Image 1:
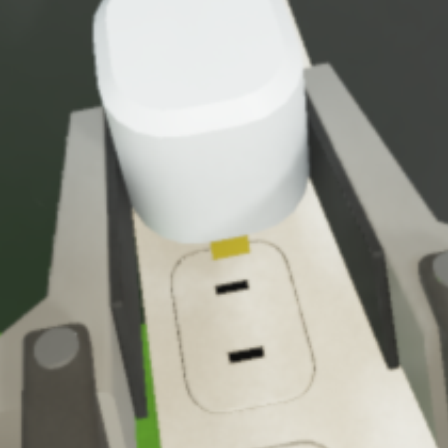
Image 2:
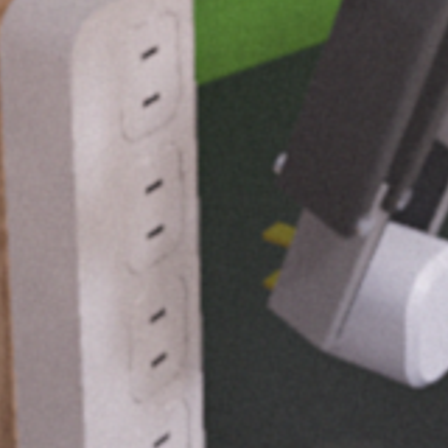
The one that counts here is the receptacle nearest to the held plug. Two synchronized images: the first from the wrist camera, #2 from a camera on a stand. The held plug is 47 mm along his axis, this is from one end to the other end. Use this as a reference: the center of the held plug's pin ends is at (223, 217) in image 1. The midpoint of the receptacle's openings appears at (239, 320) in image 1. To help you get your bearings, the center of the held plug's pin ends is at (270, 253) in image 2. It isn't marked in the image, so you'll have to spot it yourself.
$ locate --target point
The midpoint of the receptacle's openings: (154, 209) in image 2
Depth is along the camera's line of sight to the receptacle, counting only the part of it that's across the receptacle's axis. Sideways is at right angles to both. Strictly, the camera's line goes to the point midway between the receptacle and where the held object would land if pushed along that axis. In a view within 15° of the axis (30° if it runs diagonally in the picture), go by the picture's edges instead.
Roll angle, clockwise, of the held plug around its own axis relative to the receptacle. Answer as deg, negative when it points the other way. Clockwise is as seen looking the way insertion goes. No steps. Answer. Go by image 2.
0

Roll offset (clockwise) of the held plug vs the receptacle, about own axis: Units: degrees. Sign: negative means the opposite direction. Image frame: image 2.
0

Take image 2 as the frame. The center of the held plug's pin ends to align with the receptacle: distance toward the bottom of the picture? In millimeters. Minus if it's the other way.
0

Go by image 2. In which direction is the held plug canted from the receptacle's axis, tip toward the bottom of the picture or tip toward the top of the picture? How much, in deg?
0°

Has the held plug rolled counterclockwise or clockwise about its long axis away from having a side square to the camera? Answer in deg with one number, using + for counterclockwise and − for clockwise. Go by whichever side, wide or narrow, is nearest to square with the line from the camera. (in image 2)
34
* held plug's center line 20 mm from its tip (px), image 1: (211, 147)
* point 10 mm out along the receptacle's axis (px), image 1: (234, 293)
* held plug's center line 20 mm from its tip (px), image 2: (341, 280)
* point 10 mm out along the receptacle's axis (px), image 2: (186, 221)
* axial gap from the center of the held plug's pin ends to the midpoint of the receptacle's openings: 35 mm
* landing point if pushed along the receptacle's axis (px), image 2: (153, 210)
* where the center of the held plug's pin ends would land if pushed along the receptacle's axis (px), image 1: (240, 319)

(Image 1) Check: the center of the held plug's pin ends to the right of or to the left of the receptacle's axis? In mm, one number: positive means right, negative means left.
0
